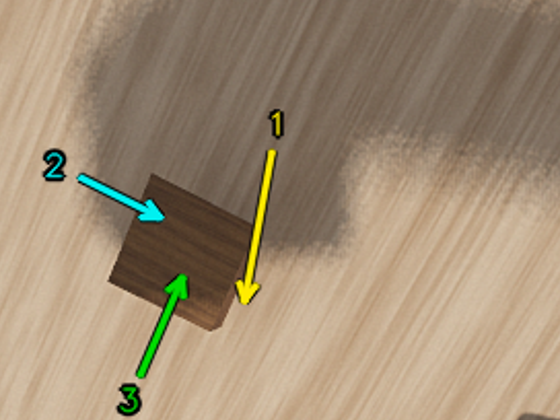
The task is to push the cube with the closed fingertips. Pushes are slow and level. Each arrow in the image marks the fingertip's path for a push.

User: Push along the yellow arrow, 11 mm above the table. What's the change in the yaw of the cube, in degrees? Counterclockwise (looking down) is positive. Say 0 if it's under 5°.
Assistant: -61

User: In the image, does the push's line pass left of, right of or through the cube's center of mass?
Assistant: Right of it

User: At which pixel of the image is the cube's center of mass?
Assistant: [190, 257]

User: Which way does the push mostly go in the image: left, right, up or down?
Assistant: down

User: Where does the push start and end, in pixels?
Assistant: From [272, 152] to [244, 300]
